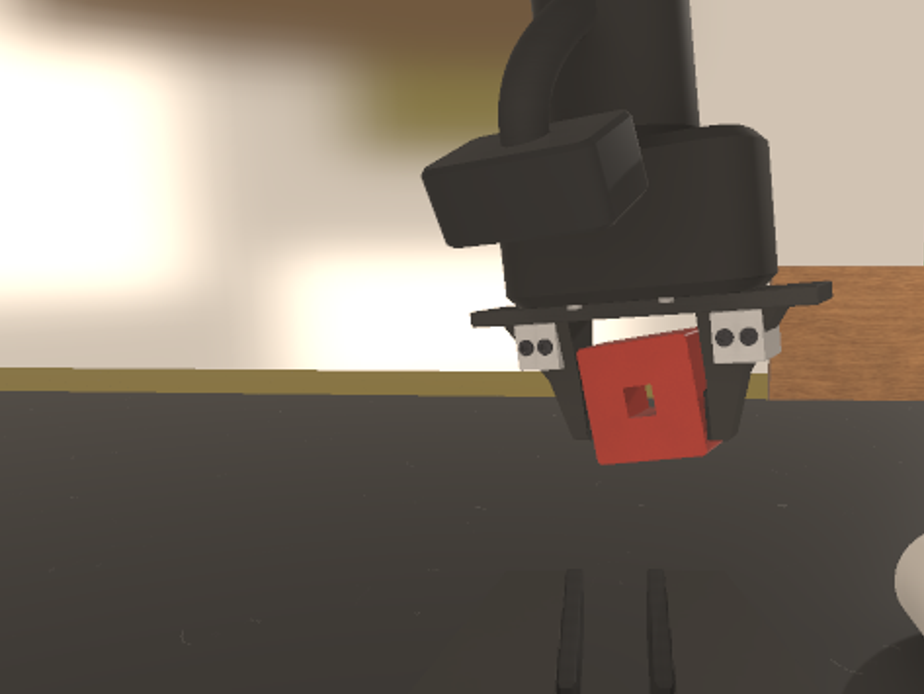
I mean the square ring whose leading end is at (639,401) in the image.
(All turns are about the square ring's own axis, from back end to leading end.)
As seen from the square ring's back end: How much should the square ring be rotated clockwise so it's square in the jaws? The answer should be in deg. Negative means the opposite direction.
-6
